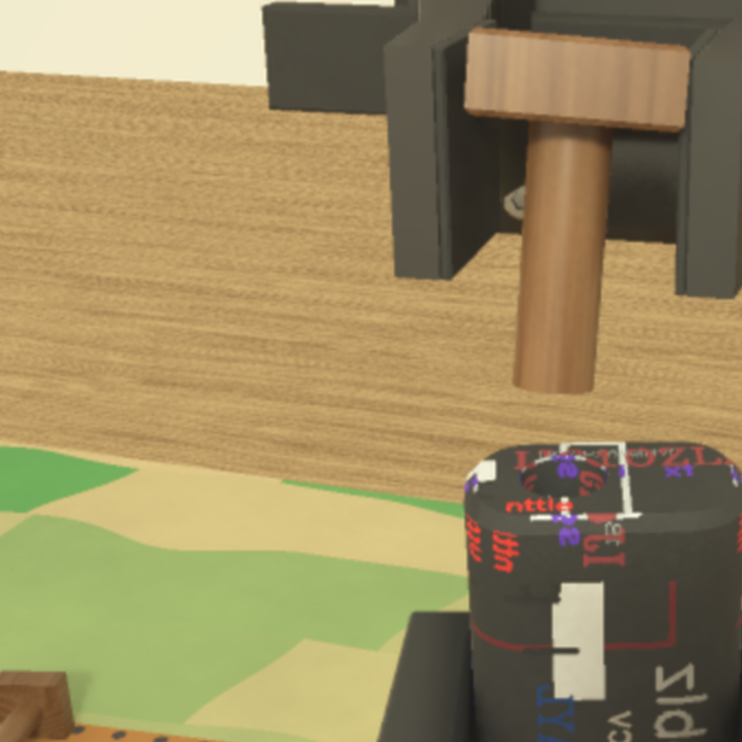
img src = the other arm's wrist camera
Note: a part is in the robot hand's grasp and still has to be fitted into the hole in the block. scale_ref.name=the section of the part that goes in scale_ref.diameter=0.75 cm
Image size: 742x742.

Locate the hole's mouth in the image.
(563, 476)
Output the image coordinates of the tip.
(553, 386)
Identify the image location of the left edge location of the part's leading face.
(512, 383)
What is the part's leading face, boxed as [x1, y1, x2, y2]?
[512, 378, 593, 394]
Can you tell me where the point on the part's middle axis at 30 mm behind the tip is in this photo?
(577, 49)
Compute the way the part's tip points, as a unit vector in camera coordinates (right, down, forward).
[-0.08, 0.97, 0.21]
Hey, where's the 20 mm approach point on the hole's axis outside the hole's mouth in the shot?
(559, 274)
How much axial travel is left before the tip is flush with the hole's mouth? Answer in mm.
8 mm
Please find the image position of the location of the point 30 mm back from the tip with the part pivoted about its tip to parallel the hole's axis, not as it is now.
(545, 57)
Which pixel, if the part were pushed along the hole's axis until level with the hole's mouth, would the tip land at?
(554, 467)
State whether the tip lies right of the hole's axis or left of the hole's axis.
Left
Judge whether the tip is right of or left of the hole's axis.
Left
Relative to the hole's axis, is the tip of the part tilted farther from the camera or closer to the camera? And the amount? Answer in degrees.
Closer, 14.6°
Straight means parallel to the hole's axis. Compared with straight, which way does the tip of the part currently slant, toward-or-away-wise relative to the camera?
Toward the camera
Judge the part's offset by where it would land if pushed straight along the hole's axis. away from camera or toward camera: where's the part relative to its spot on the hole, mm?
away from camera, 2 mm
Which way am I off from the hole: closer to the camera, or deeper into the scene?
Deeper into the scene.
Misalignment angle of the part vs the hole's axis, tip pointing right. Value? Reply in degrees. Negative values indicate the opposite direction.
-5.3
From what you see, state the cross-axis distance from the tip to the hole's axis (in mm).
2 mm
